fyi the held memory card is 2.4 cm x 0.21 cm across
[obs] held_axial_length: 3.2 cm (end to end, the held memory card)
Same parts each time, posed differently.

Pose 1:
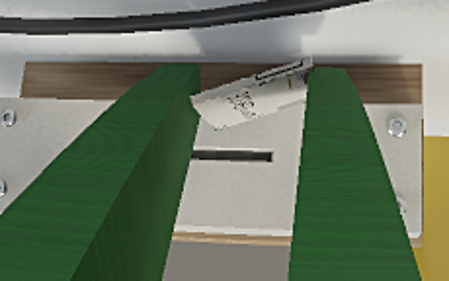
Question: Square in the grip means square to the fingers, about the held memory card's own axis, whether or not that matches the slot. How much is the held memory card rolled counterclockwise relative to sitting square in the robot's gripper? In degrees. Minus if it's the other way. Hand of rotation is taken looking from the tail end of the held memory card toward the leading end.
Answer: 20
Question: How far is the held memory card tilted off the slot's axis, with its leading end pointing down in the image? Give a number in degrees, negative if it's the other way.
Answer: -5
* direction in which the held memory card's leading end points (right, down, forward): [0.00, 0.25, 0.97]

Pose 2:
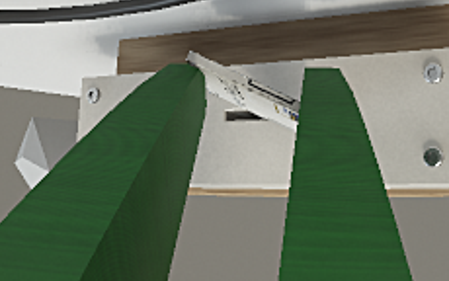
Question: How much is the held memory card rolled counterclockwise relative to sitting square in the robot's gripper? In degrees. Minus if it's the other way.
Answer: -24
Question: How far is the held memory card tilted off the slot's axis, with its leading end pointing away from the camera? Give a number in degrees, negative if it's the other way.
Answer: 24
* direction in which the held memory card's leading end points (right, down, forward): [0.00, 0.25, 0.97]

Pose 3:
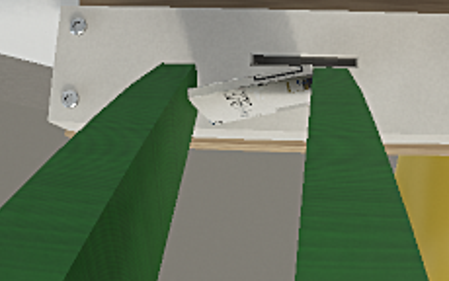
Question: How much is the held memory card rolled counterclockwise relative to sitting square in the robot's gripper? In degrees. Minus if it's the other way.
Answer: 13
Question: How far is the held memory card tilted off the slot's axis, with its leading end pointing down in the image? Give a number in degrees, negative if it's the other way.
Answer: 0
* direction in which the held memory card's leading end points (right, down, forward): [0.00, 0.25, 0.97]
